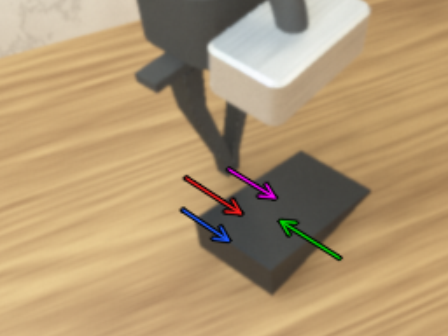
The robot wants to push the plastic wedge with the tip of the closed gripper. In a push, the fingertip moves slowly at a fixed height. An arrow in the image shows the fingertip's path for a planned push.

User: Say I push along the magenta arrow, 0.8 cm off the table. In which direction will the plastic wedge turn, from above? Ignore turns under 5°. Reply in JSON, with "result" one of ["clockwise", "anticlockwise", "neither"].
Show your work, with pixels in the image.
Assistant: The push goes from (228, 169) to (274, 197).
In the image, it goes mostly right.
The center of mass is at (274, 222).
The push's line passes above the center of mass.
Pushing right, above the center of mass, turns it clockwise.
Answer: {"result": "clockwise"}
